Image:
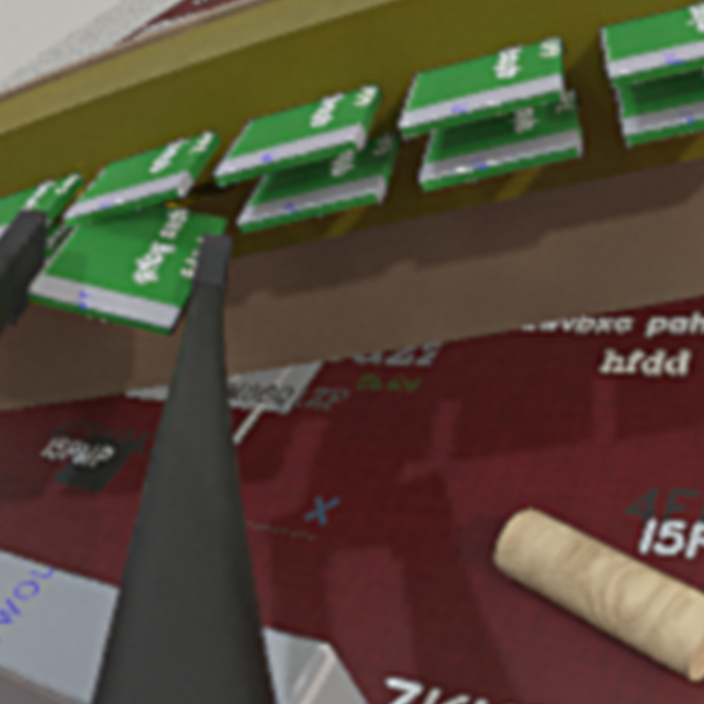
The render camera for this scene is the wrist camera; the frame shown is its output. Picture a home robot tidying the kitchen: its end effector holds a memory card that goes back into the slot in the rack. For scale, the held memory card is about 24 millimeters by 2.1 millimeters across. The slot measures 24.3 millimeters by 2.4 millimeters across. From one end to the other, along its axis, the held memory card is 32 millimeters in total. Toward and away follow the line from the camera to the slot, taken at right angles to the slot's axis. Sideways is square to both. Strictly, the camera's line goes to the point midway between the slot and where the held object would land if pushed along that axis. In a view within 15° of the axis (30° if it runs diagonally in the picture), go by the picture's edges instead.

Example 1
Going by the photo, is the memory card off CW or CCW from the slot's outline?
It's off 30° CW.

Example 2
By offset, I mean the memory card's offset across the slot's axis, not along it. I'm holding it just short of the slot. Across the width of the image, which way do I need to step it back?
To the right.
